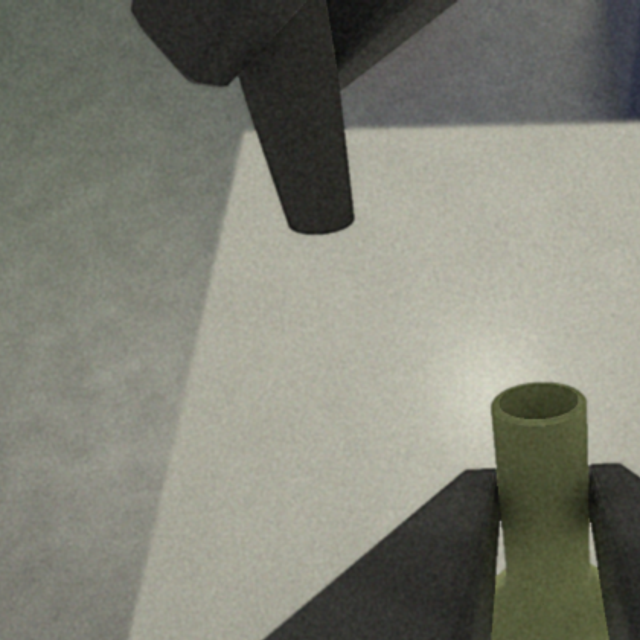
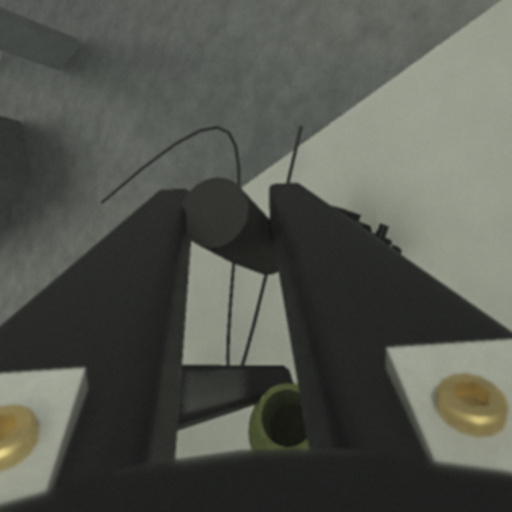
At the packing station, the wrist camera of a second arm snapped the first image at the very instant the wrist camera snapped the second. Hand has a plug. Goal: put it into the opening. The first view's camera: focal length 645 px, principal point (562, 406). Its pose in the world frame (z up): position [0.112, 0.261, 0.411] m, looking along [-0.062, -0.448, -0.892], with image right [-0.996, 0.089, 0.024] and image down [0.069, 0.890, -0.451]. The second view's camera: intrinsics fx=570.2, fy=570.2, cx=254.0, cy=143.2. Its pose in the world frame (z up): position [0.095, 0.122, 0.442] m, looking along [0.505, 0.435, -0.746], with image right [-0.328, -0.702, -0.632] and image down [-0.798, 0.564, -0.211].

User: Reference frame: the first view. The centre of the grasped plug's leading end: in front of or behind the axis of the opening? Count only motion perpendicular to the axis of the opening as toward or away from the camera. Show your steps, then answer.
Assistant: Tip at (321, 221), opening at (538, 400)
Gap along the axis ≈ 28.2 mm
Pushed straight in, it lands at (355, 391)
Its miss has a component of 31.1 px away from the viewer
Scale that way ≈ 2.57 px/mm
Offset = 31.1 / 2.57 = 12.1 mm
Answer: Behind

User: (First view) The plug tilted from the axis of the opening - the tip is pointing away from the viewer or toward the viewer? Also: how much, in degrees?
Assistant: Away, 14°

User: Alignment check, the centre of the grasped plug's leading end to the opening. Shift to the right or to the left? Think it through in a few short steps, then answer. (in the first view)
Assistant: Tip at (321, 221), opening at (538, 400)
Gap along the axis ≈ 28.2 mm
Pushed straight in, it lands at (355, 391)
Its miss has a component of 180.6 px to the left
Scale that way ≈ 6.17 px/mm
Offset = 180.6 / 6.17 = 29.3 mm
Answer: Right

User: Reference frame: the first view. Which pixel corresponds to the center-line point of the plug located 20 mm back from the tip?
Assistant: (288, 74)

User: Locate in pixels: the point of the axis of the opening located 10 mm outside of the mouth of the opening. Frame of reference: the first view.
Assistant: (535, 342)

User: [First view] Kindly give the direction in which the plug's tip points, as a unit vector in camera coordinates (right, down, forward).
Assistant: [-0.03, 0.76, 0.65]

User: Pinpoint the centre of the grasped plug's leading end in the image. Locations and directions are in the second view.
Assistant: (268, 253)

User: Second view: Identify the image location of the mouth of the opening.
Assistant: (287, 417)

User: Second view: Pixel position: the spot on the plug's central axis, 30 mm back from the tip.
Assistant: (223, 219)

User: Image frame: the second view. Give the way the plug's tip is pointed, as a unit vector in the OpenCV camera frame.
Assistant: [0.30, 0.38, 0.88]

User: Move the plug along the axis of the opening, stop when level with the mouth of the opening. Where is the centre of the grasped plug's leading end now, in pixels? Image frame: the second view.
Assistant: (275, 289)
